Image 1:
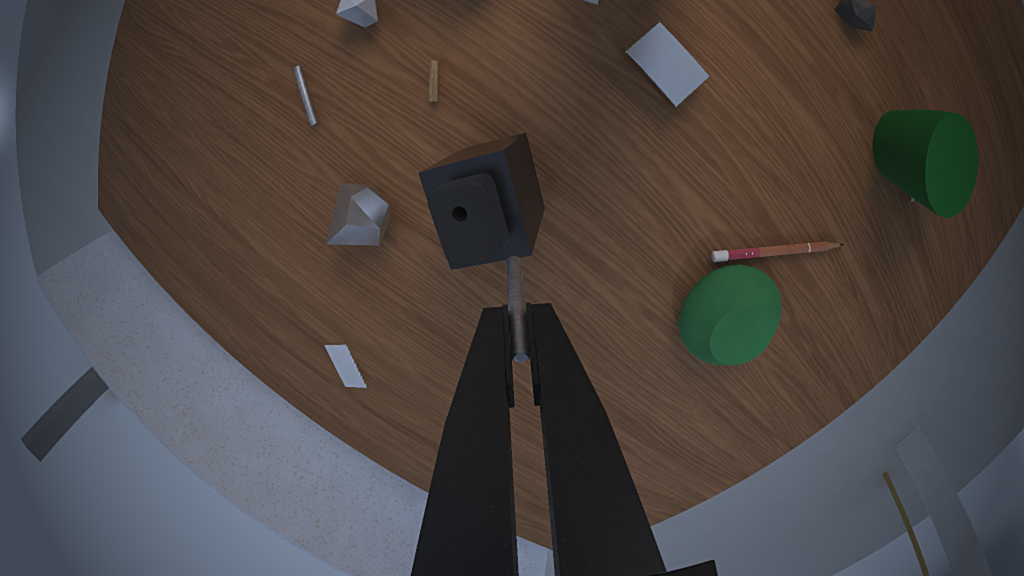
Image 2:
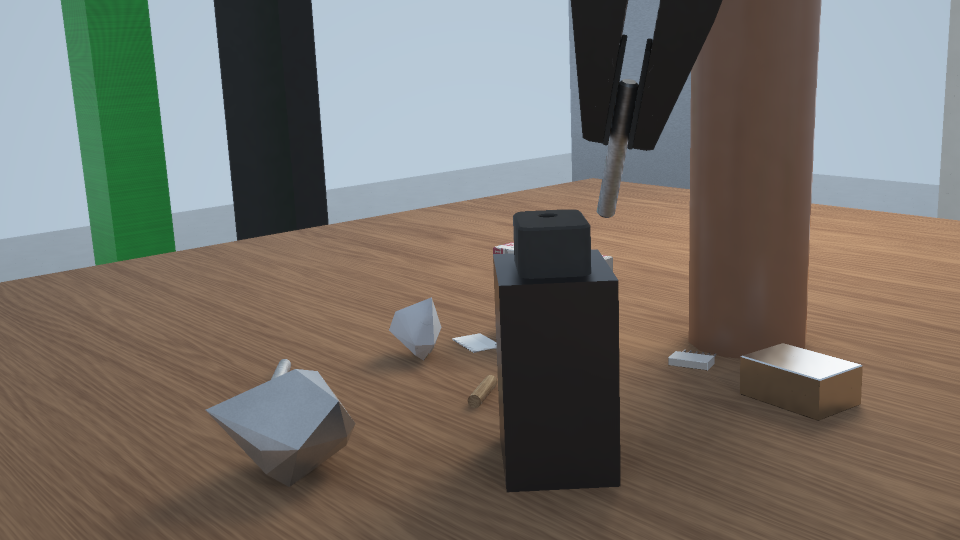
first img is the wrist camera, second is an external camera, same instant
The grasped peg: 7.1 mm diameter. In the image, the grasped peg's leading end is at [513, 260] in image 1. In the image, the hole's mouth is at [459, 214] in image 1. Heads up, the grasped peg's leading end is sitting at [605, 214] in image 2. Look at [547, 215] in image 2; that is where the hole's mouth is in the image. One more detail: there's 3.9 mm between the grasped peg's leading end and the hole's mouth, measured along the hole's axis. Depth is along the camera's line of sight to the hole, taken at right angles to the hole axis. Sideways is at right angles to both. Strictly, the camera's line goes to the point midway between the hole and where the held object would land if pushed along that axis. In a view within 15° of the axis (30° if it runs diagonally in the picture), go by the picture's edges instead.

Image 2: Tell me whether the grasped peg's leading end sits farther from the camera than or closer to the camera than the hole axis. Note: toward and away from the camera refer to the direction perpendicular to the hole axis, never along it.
closer
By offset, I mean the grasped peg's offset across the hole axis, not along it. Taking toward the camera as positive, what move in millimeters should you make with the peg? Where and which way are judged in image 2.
-23 mm
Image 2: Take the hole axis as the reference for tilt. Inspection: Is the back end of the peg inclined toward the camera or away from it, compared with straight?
The back end is inclined 17° toward the camera.
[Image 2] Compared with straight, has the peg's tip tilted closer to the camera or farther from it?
Farther from the camera.
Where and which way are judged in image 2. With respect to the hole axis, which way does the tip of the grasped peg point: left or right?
left
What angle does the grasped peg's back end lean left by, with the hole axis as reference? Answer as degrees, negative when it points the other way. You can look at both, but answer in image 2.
-9
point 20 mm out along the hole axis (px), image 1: [445, 229]
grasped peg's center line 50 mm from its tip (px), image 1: [520, 347]
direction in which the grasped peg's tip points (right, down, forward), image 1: [-0.05, -0.69, 0.72]
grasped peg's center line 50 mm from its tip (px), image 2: [627, 93]
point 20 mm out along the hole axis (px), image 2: [546, 167]
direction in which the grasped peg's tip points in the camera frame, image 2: [-0.10, 0.86, 0.51]
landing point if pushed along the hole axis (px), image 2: [605, 224]
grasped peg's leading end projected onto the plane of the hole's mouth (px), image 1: [514, 257]
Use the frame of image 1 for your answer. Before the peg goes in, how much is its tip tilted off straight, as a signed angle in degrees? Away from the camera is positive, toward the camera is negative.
-7°
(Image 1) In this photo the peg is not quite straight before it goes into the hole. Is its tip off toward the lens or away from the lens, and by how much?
Toward the lens, 7°
